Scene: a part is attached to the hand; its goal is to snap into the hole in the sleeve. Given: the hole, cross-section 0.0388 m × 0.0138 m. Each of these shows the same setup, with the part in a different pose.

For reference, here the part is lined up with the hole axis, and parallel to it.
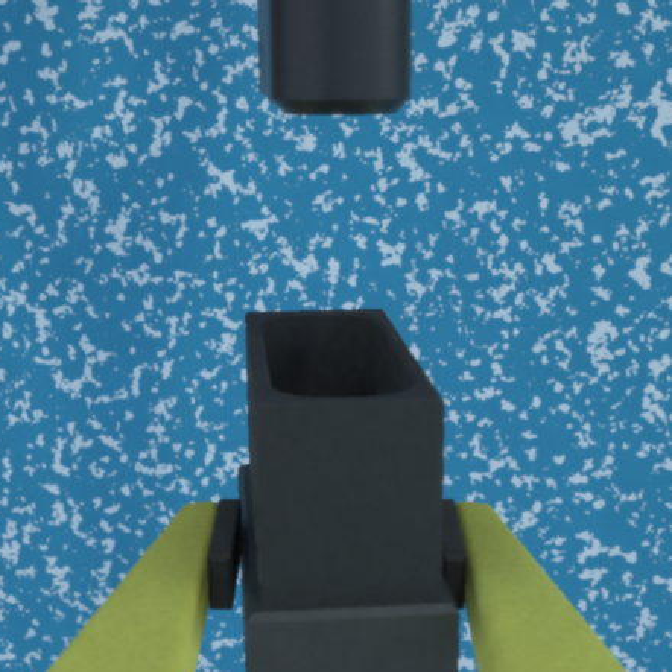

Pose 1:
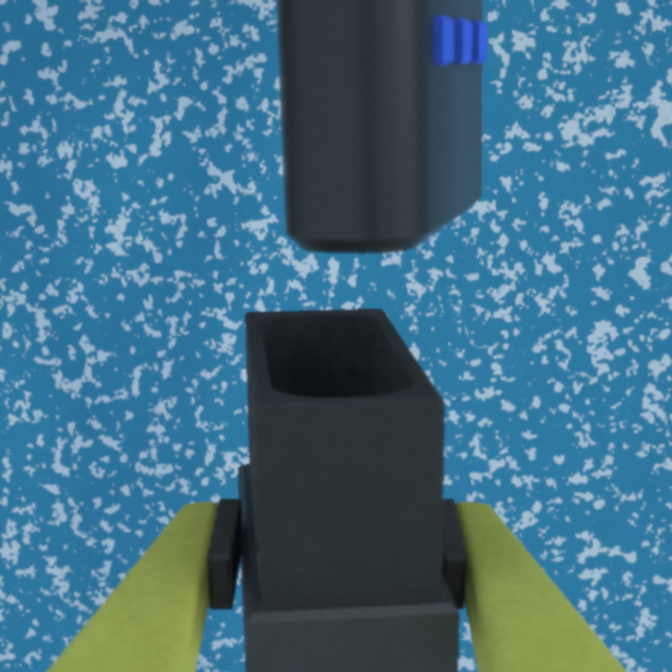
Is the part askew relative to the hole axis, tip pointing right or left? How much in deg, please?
1° right
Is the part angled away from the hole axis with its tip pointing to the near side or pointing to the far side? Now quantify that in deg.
0°
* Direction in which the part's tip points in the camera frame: [0.03, 0.96, 0.28]

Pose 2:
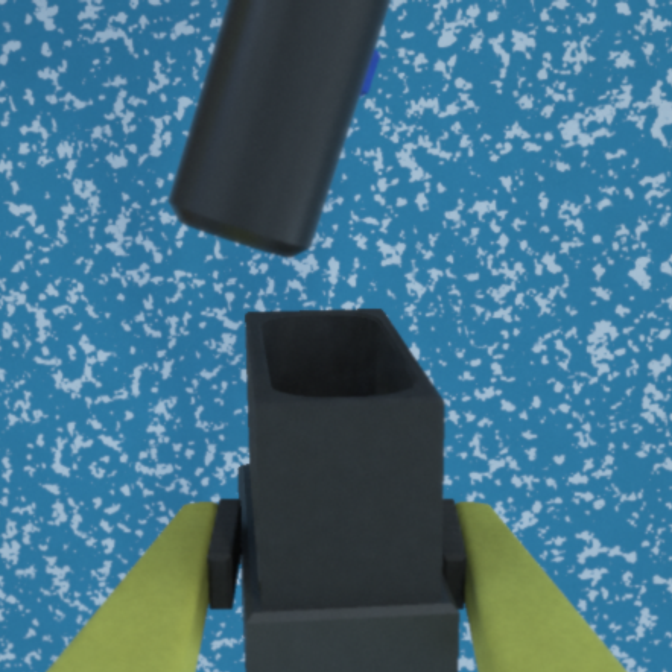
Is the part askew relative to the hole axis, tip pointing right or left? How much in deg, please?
19° left
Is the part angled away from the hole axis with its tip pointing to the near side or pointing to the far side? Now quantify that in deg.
5° to the near side
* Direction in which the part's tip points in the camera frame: [-0.31, 0.93, 0.17]

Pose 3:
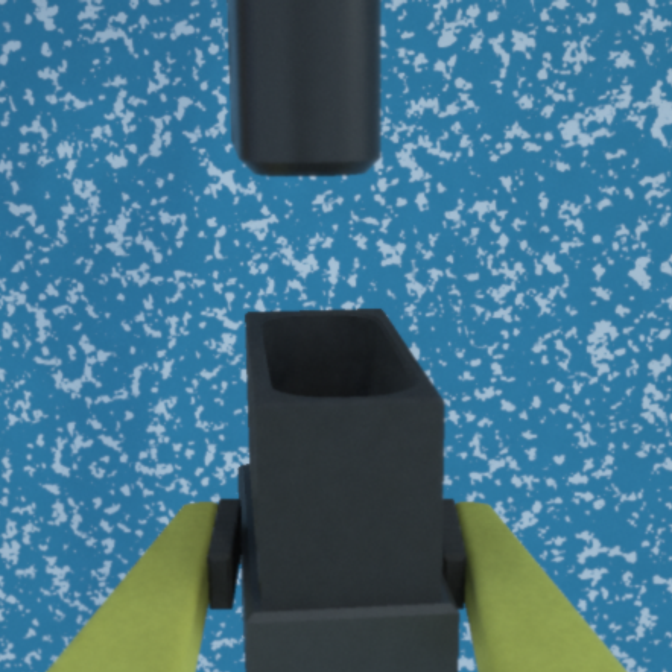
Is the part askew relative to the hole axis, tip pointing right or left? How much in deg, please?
0°
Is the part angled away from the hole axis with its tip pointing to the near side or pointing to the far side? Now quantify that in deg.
0°
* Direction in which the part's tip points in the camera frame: [0.01, 0.96, 0.28]

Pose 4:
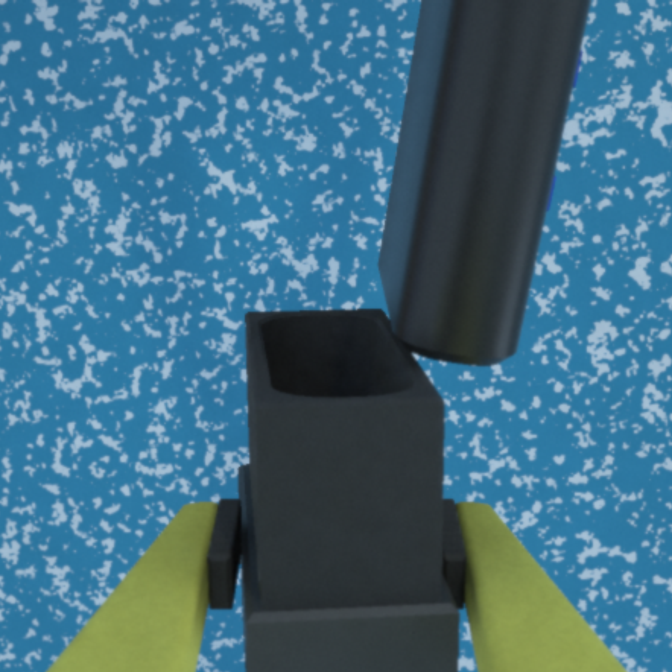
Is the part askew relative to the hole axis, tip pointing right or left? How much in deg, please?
9° left
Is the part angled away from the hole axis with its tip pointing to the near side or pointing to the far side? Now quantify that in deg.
4° to the far side
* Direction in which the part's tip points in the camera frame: [-0.15, 0.93, 0.35]

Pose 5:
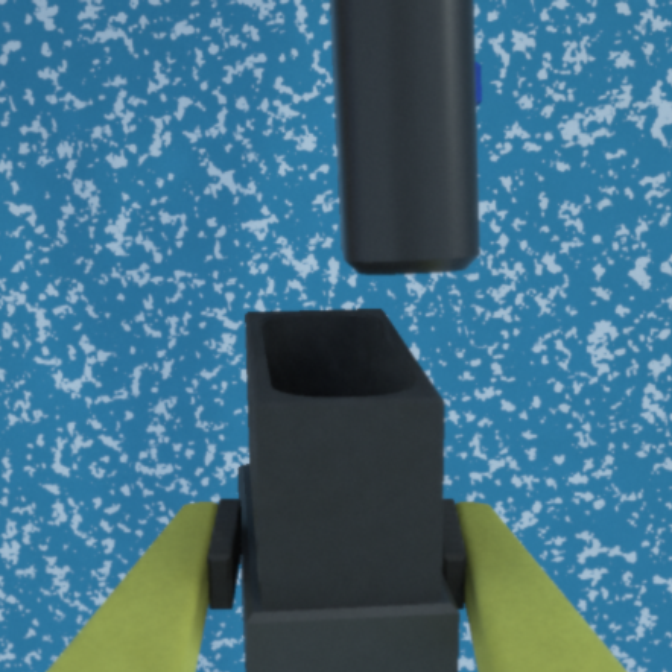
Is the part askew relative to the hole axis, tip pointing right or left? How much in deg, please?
2° right
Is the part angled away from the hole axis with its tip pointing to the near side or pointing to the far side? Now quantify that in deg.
6° to the near side
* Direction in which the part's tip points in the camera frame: [0.05, 0.98, 0.18]

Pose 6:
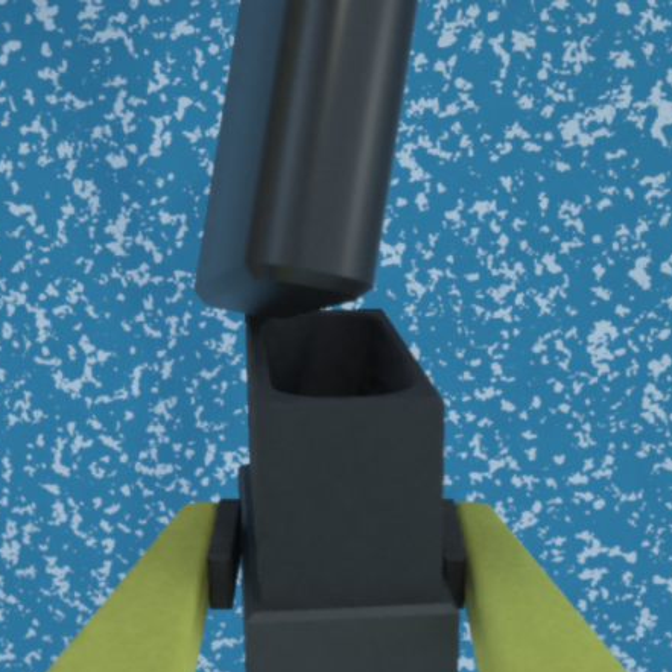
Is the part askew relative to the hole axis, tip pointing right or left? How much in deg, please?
10° left
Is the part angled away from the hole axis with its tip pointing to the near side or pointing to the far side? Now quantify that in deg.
18° to the near side
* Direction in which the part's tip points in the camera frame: [-0.15, 0.99, -0.03]

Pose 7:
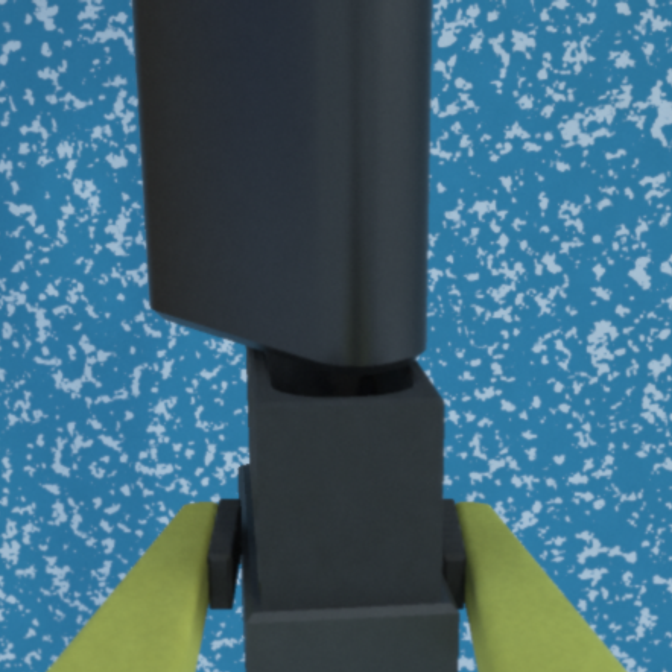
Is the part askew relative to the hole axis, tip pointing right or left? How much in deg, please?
0°
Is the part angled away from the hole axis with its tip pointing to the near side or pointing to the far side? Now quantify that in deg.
2° to the far side
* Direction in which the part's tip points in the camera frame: [0.01, 0.95, 0.32]
